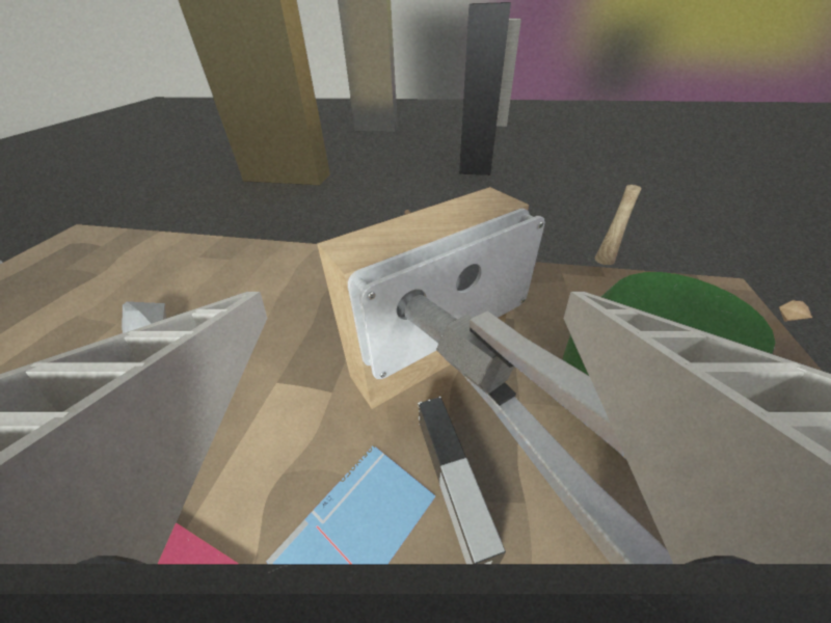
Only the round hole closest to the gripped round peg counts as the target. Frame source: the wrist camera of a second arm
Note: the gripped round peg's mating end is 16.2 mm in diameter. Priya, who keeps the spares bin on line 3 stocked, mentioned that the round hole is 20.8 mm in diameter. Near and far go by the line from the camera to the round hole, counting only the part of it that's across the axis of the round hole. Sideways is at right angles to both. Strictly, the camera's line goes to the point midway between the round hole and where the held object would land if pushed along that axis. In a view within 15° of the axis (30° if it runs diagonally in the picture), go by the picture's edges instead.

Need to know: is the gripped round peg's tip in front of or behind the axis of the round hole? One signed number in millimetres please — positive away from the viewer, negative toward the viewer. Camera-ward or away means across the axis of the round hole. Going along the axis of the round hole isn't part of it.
0.7
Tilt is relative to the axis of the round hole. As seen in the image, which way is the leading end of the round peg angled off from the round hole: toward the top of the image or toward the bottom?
bottom
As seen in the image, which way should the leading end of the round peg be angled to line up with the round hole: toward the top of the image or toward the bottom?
top
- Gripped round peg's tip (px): [414, 306]
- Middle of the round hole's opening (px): [411, 304]
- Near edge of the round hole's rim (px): [402, 296]
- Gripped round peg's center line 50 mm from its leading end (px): [477, 353]
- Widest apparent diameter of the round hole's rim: 36 px
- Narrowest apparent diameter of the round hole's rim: 23 px
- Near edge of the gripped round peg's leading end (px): [409, 301]
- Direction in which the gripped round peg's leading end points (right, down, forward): [-0.60, -0.46, 0.65]
